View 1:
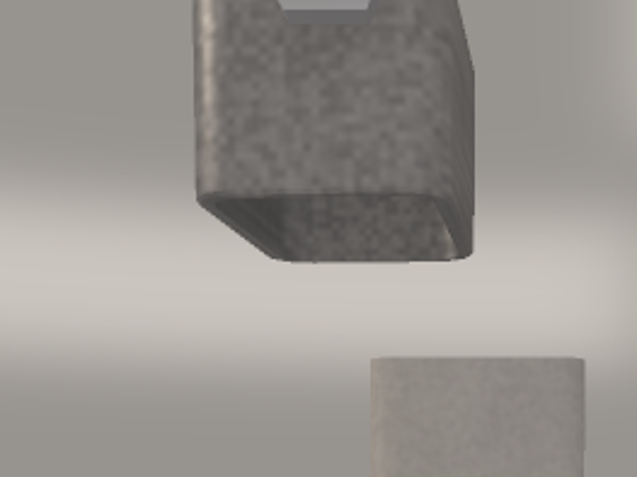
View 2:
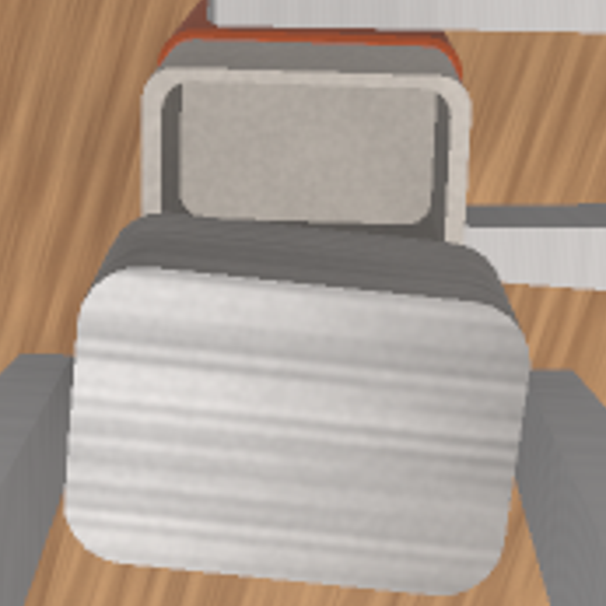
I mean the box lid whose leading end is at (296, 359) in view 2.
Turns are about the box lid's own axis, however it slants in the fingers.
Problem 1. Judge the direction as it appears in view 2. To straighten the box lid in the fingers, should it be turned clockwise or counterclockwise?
counterclockwise
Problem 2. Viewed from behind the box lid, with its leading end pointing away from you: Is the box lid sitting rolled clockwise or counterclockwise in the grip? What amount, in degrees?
4 deg clockwise
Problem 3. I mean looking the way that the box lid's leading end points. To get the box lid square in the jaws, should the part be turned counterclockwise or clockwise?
counterclockwise
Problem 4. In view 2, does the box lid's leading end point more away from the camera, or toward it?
away
